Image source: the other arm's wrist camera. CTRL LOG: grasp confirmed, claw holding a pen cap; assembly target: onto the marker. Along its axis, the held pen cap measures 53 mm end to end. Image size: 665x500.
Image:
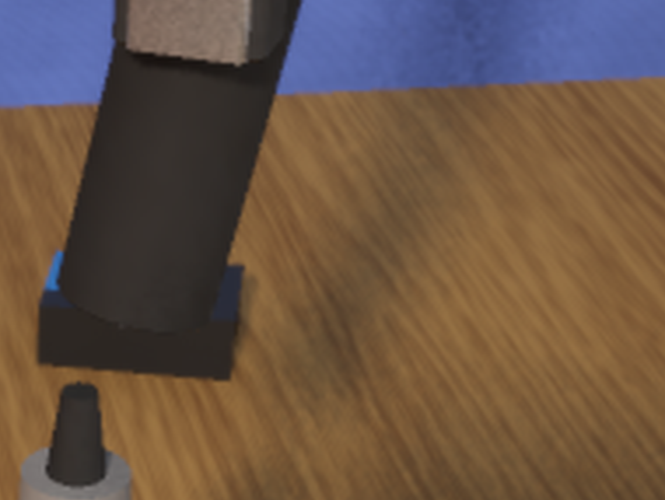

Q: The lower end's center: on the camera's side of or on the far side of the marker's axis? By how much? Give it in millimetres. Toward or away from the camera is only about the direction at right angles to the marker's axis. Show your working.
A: Lower end at (133,300), marker at (79,390)
Gap along the axis ≈ 4.4 mm
Pushed straight on, it lands at (130,338)
Its miss has a component of 54.0 px away from the camera
Scale that way ≈ 4.72 px/mm
Offset = 54.0 / 4.72 = 11.4 mm
Answer: far side, 11.4 mm
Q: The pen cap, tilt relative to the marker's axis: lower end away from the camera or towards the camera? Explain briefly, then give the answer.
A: If it were straight, the pen cap would be seen about 64° from end-on
It's seen about 69° from end-on
Its upper end leans 69 - 64 = 5° away from the camera, so its lower end points towards the camera
Answer: towards
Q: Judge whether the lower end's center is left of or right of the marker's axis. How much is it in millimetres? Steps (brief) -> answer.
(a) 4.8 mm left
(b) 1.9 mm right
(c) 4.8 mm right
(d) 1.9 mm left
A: Lower end at (133,300), marker at (79,390)
Gap along the axis ≈ 4.4 mm
Pushed straight on, it lands at (130,338)
Its miss has a component of 48.1 px right
Scale that way ≈ 10.05 px/mm
Offset = 48.1 / 10.05 = 4.8 mm
Answer: c
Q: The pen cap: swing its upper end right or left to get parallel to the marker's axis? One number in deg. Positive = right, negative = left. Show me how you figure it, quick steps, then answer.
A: Lower end at (133,300)
20 mm back along its center line: (183,110)
If it were straight, that would be at (145,111)
The difference has a component of 38.6 px right
At about 10.52 px/mm, that's 38.6 / 10.52 = 3.7 mm
Its upper end leans asin(3.7 / 20) = 11° that way, so its lower end points left
Answer: -11
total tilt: 12°
